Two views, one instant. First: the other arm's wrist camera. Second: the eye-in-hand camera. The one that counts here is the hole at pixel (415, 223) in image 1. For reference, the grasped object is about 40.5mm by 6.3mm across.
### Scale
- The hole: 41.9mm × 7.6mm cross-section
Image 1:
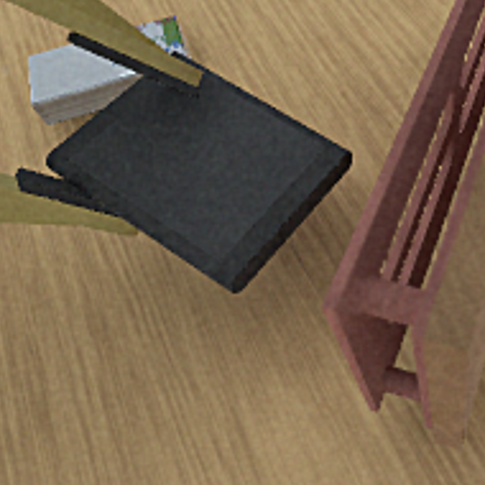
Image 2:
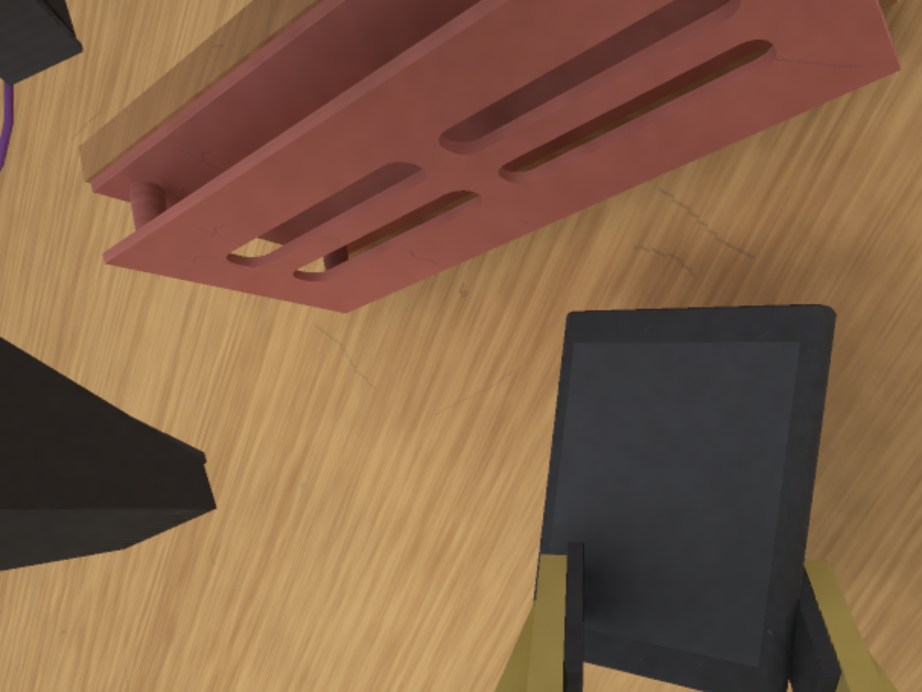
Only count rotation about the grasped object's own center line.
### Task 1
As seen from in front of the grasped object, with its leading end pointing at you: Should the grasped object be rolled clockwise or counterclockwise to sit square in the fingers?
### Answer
Counterclockwise
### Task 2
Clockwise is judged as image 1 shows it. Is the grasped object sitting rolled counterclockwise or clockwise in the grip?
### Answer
Clockwise
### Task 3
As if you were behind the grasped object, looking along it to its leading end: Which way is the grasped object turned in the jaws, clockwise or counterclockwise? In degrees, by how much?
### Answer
Counterclockwise, 31°
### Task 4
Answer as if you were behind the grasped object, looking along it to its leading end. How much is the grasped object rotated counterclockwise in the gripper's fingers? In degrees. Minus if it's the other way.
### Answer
31
